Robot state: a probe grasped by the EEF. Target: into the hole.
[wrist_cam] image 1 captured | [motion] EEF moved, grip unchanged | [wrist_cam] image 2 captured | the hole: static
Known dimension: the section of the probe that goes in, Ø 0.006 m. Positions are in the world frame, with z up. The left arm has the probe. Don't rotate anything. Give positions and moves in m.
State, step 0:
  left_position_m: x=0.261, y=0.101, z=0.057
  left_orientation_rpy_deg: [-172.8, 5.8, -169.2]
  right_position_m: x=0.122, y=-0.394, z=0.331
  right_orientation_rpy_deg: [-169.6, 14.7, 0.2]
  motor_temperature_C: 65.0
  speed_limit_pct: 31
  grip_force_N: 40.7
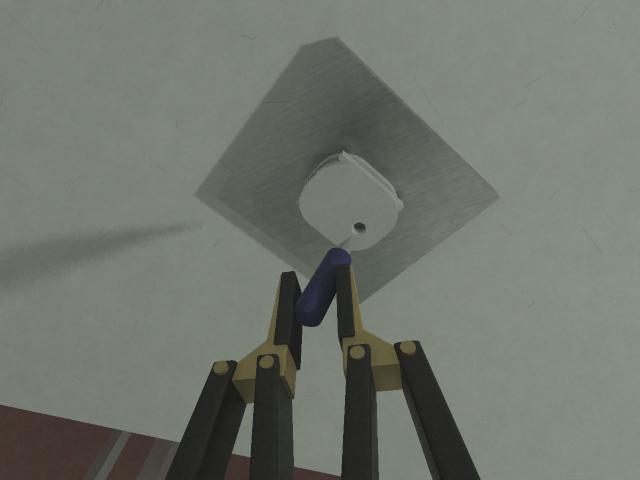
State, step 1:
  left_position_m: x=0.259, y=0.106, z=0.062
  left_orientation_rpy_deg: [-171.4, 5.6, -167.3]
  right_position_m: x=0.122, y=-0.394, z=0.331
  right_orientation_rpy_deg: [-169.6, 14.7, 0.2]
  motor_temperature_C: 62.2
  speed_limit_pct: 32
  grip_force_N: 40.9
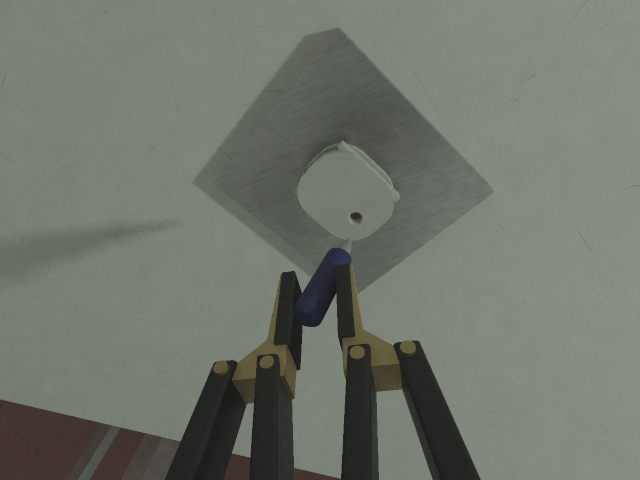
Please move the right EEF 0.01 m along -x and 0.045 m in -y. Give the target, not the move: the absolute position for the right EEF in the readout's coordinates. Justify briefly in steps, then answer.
Now at x=0.122, y=-0.394, z=0.331
Move by x=-0.010, y=-0.045, z=0.000
x: 0.122 - 0.010 = 0.112
y: -0.394 - 0.045 = -0.439
z: 0.331 + 0.000 = 0.331
Answer: x=0.112, y=-0.439, z=0.331
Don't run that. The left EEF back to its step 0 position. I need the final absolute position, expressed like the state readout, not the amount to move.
x=0.261, y=0.101, z=0.057
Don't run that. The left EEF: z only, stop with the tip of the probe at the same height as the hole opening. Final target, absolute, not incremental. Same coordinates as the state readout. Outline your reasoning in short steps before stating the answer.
Now at x=0.259, y=0.106, z=0.062
Move by x=0.000, y=0.000, z=-0.030
x: 0.259 + 0.000 = 0.259
y: 0.106 + 0.000 = 0.106
z: 0.062 - 0.030 = 0.032
Answer: x=0.259, y=0.106, z=0.032
